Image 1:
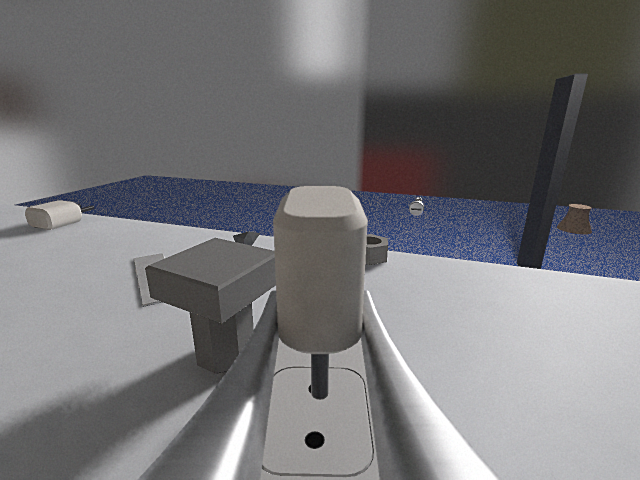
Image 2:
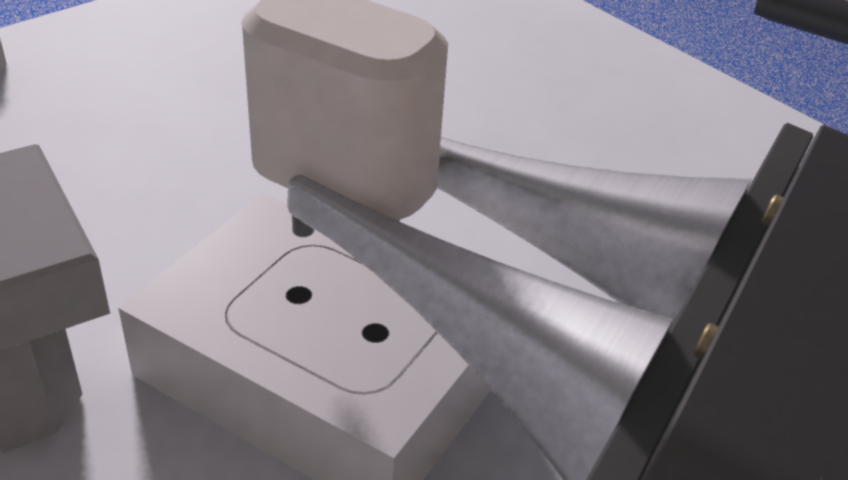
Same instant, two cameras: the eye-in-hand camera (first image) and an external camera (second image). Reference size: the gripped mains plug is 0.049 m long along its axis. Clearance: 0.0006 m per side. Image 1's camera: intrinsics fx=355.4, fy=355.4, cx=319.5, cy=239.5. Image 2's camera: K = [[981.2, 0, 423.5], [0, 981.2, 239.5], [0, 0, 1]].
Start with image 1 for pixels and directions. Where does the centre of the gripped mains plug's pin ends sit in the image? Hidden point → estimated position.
(319, 369)

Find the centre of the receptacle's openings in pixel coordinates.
(315, 412)

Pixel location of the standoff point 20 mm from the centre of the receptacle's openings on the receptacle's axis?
(315, 357)

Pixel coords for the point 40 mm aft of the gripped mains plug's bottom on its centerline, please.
(320, 235)

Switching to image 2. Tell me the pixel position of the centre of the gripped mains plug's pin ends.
(343, 249)

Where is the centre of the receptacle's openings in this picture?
(336, 313)

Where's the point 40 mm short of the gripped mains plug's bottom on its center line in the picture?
(344, 68)

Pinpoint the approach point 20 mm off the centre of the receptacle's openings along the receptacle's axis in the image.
(336, 238)

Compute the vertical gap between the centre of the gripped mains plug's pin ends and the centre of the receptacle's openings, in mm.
16.8 mm

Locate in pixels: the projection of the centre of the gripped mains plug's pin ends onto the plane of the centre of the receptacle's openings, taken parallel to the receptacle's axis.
(343, 312)

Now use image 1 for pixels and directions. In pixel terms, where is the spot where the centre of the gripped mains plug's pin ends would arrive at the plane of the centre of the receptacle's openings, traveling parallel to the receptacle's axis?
(319, 414)

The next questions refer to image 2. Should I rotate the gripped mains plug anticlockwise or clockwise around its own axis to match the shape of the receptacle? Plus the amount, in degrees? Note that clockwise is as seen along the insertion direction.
Clockwise, 1°

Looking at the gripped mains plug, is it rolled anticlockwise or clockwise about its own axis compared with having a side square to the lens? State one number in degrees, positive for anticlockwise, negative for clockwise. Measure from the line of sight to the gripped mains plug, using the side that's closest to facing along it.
-34
